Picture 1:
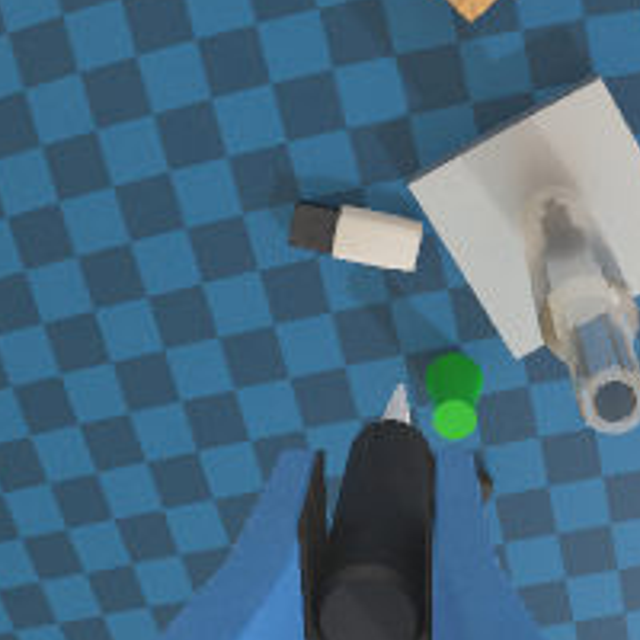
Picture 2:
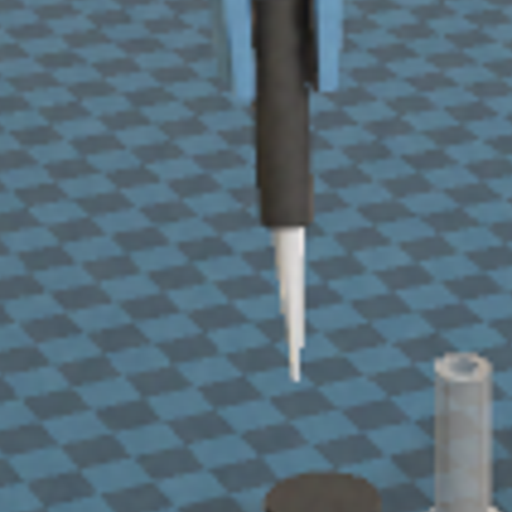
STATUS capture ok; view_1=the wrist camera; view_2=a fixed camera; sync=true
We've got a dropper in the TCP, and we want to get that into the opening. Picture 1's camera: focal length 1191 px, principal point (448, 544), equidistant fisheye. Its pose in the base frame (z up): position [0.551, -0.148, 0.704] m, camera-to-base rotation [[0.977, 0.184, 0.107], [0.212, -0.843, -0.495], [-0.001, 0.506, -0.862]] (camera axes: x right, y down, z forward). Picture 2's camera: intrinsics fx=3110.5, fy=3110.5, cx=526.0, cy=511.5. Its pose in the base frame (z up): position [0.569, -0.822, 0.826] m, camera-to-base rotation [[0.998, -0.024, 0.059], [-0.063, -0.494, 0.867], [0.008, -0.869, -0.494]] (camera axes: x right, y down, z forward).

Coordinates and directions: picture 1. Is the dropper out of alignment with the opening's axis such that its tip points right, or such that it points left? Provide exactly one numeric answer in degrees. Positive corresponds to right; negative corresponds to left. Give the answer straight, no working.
-1
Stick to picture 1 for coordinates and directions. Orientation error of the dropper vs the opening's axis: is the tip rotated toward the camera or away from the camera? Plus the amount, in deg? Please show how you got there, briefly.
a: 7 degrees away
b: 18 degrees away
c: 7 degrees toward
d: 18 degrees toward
Tip at (400, 388)
50 mm back along its center line: (385, 495)
If it were straight, that would be at (387, 537)
The difference has a component of 40.8 px toward the camera
At about 6.8 px/mm, that's 40.8 / 6.8 = 6.0 mm
Its rear end leans asin(6.0 / 50) = 7° that way, so its tip points away from the camera
So: a
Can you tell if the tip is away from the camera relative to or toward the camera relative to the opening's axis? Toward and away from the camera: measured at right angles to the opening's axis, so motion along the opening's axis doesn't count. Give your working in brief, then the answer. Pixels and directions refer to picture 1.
Picture 1: tip at (400, 388), opening at (614, 401)
Picture 2: tip at (296, 379), opening at (462, 365)
Let g be the gap along the axis, d the offset away from picture 1's camera, and s the offset to the right in picture 1
s ≈ -35.6 mm
In picture 1 it looks -12.9 mm out along the axis: 0.42 g + 0.89 d + 0.19 s = -12.9
In picture 2 it looks -2.9 mm out along the axis: 0.89 g - 0.42 d + 0.17 s = -2.9
Solving: g = 0.2 mm, d = -7.0 mm
So: toward
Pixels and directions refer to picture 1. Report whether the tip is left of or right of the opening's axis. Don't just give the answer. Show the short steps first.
Tip at (400, 388), opening at (614, 401)
Gap along the axis ≈ 0.2 mm
Pushed straight in, it lands at (400, 387)
Its miss has a component of 211.3 px left
Scale that way ≈ 5.94 px/mm
Offset = 211.3 / 5.94 = 35.6 mm
So: left
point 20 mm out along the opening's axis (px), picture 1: (630, 453)
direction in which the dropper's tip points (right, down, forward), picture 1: [0.00, -0.40, 0.92]
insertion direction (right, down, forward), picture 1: [0.00, -0.51, 0.86]
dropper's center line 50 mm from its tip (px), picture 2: (283, 155)
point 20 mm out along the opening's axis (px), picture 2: (462, 282)
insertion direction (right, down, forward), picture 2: [-0.01, 0.87, 0.49]
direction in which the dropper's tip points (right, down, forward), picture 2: [0.03, 0.92, 0.39]
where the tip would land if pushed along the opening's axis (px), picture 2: (296, 380)
